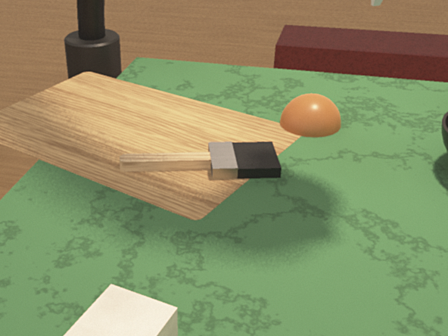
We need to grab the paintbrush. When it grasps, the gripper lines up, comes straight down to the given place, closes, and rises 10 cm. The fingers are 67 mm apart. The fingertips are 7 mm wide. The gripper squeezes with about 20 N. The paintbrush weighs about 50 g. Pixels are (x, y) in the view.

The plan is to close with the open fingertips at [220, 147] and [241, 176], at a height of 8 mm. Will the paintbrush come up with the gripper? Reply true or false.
false
